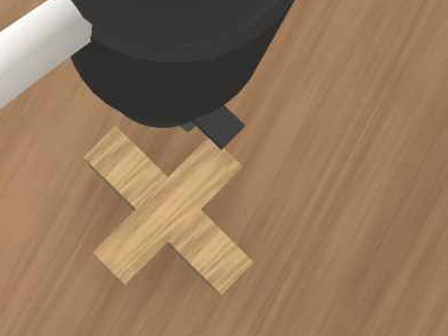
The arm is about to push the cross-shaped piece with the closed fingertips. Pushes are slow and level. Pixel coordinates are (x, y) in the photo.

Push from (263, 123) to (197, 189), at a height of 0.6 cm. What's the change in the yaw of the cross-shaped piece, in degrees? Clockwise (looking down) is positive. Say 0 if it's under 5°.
0
